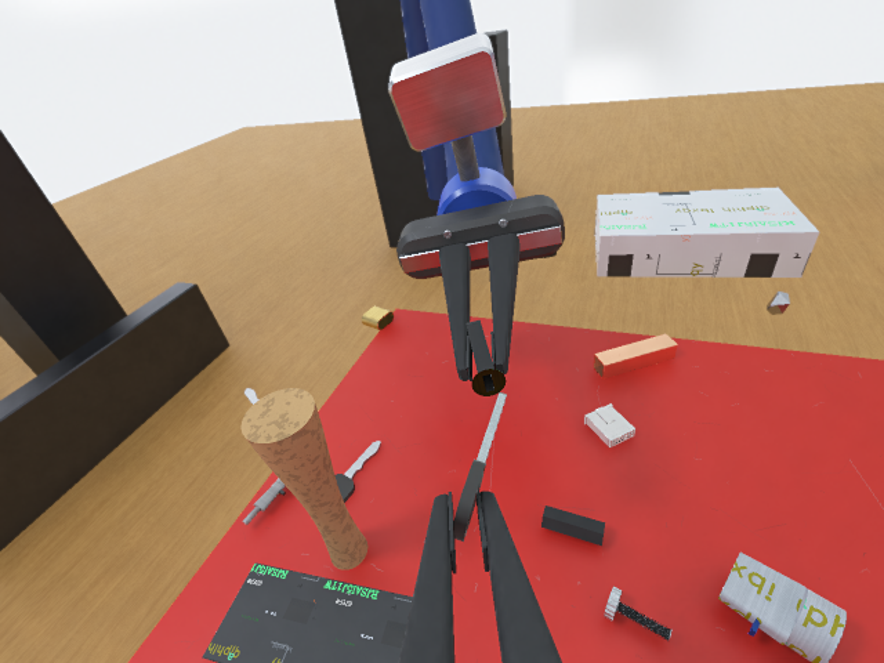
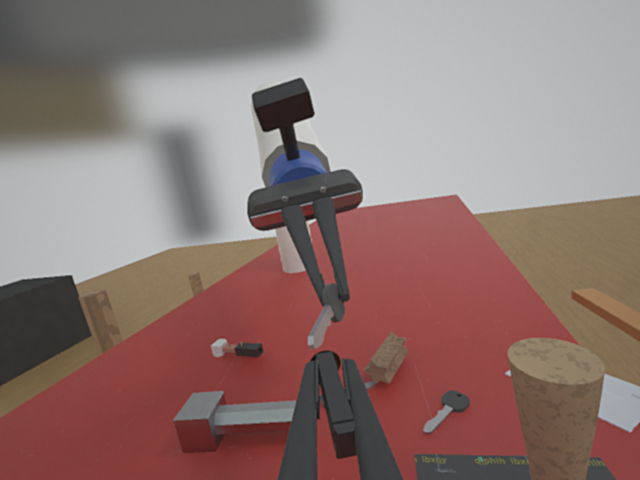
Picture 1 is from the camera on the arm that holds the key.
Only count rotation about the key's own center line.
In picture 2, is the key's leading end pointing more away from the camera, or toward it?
Toward

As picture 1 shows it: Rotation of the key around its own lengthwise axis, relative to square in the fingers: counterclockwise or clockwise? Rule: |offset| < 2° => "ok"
Clockwise

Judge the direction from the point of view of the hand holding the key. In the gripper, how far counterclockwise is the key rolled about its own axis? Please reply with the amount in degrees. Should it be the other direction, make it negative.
-9
